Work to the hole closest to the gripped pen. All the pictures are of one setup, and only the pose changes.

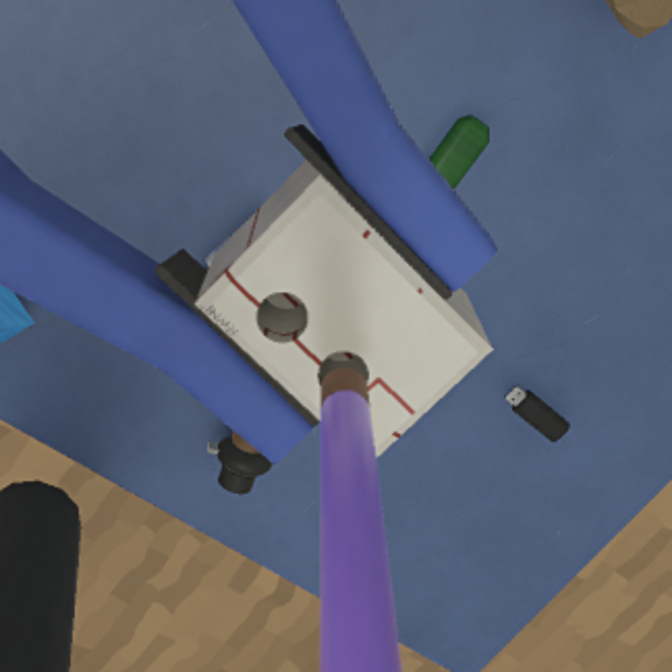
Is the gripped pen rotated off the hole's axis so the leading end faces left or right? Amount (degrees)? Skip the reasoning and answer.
0°
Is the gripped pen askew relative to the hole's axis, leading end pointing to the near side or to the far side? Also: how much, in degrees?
0°
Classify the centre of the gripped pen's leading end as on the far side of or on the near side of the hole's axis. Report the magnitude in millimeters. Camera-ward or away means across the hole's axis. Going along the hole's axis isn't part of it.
0 mm
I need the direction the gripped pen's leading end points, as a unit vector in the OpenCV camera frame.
[-0.01, -0.36, 0.93]

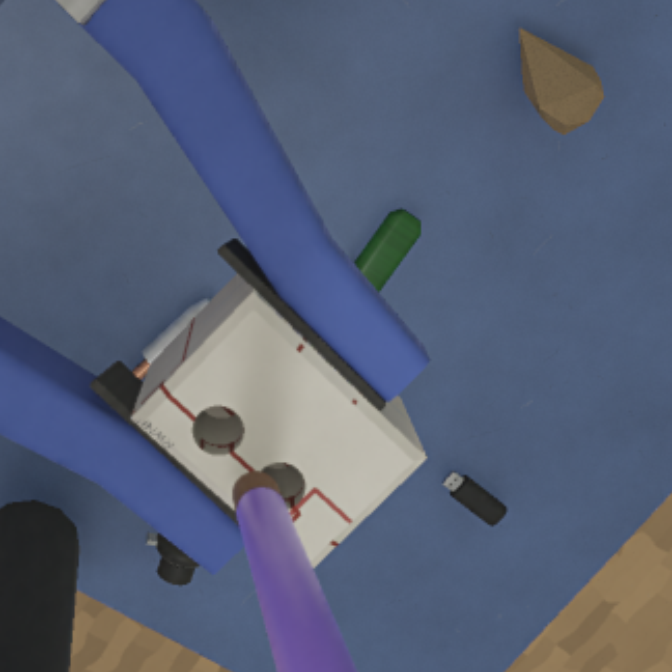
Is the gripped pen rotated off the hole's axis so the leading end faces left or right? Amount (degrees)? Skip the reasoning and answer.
Left, 5°
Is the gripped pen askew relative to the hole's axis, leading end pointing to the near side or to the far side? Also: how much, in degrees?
Far side, 6°
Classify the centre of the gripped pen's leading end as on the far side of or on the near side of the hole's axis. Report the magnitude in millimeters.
0 mm
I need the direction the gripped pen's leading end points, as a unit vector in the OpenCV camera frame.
[-0.14, -0.20, 0.97]
